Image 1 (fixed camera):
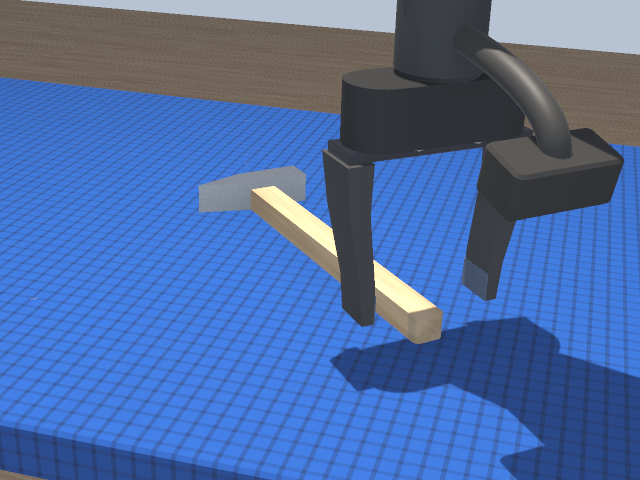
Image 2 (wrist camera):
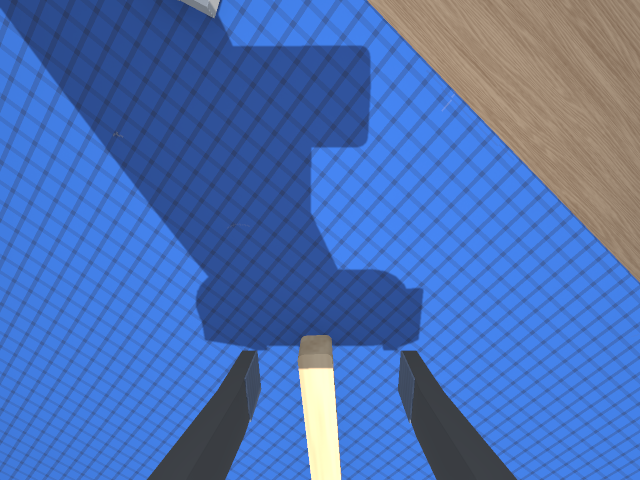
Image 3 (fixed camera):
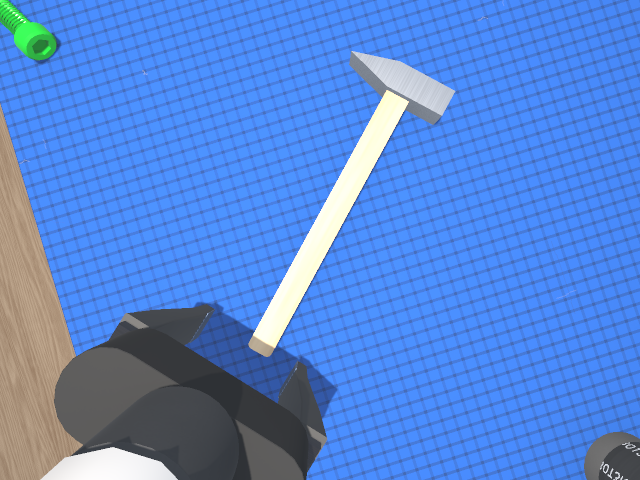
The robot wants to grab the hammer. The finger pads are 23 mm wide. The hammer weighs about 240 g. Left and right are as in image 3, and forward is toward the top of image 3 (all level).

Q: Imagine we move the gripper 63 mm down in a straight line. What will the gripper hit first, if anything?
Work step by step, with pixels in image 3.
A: Path of the gripper's tip: (247, 348) to (262, 329)
Height above the table: 25 mm to -39 mm
After 25 mm, a finger hits the table at (284, 376).
Answer: The table
